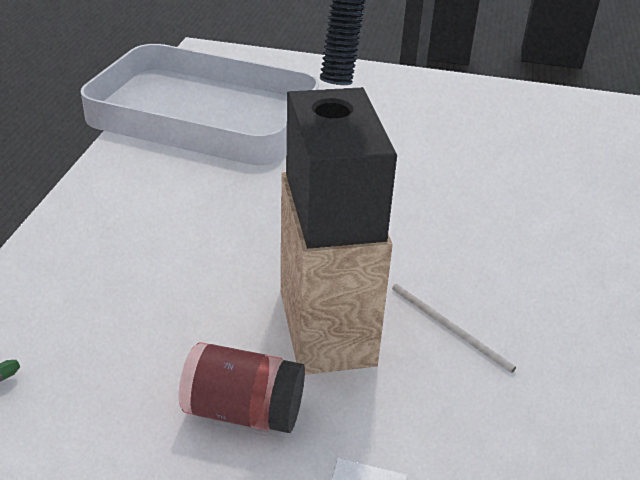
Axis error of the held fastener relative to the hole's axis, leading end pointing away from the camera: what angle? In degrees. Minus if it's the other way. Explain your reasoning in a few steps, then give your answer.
Leading end at [335, 81]
30 mm back along its center line: [344, 27]
If it were straight, that would be at [338, 31]
The difference has a component of 5.4 px farther from the camera
At about 0.73 px/mm, that's 5.4 / 0.73 = 7.4 mm
Its upper end leans asin(7.4 / 30) = 14° that way, so its leading end points closer to the camera
Answer: -14
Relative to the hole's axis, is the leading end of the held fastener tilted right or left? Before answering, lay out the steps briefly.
Leading end at [335, 81]
30 mm back along its center line: [344, 27]
If it were straight, that would be at [338, 31]
The difference has a component of 5.4 px right
At about 1.82 px/mm, that's 5.4 / 1.82 = 3.0 mm
Its upper end leans asin(3.0 / 30) = 6° that way, so its leading end points left
Answer: left
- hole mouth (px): [332, 108]
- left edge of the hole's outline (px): [315, 107]
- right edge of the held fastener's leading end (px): [351, 83]
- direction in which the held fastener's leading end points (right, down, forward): [-0.14, 0.90, 0.40]
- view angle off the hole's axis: 62°
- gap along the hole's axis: 16.4 mm
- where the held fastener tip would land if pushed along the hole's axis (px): [334, 106]
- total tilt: 15°
